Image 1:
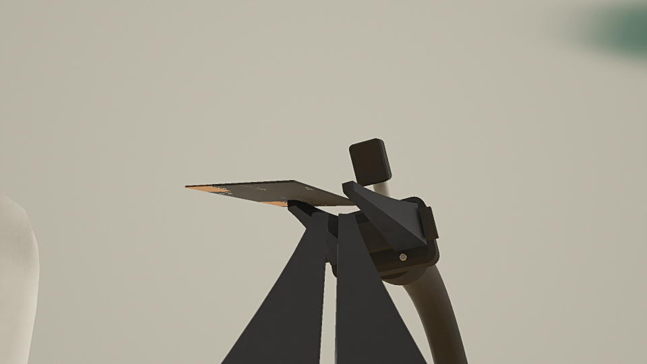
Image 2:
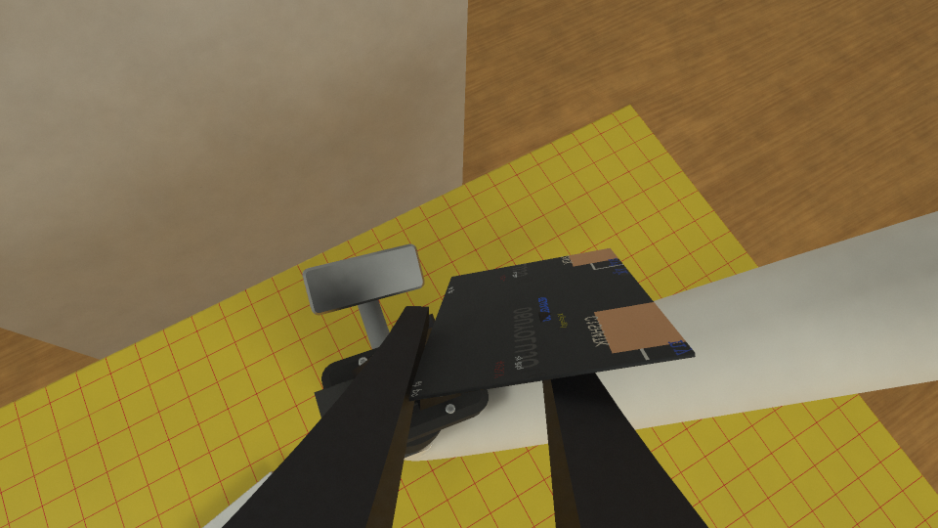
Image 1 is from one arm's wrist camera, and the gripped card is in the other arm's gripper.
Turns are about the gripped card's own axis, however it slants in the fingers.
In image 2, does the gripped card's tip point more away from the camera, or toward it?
Away

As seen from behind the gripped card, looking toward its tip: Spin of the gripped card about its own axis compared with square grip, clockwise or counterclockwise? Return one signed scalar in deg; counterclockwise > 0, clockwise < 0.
13.7
